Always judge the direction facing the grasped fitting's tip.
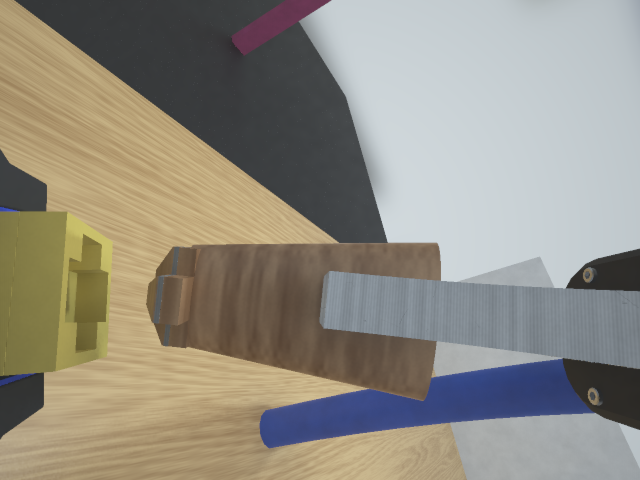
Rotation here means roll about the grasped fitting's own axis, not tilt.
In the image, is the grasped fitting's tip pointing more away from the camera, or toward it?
away
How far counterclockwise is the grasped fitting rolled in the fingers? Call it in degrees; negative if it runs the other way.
-10
